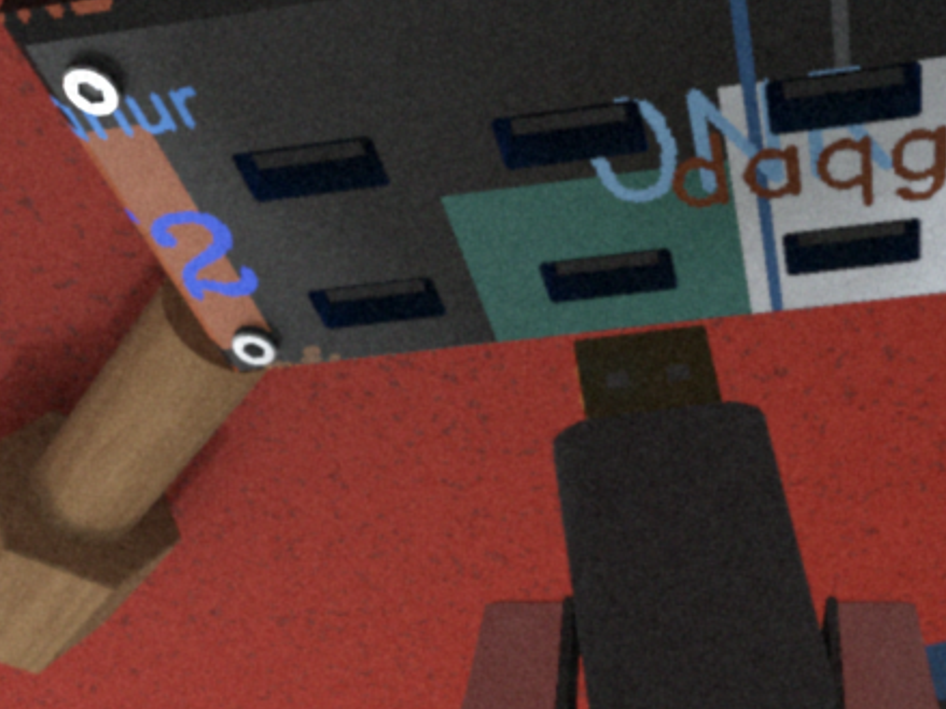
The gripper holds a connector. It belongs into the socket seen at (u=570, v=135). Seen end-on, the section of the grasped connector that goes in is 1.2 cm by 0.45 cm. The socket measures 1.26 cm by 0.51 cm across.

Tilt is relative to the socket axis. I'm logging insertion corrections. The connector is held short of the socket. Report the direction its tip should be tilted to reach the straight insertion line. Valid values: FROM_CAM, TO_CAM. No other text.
TO_CAM
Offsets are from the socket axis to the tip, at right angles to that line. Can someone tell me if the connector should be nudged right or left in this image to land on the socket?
It should be nudged left.
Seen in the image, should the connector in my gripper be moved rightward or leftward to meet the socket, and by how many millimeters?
Leftward, 7 mm
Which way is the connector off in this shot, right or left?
It's off to the right.
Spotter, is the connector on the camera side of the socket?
No
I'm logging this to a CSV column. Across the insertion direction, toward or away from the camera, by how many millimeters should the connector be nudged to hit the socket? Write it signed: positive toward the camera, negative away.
15
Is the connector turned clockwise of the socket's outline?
Yes.
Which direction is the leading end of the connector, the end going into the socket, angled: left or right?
left
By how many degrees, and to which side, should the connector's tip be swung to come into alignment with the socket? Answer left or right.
9 degrees, right
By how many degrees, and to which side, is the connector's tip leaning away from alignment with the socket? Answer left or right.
9 degrees, left
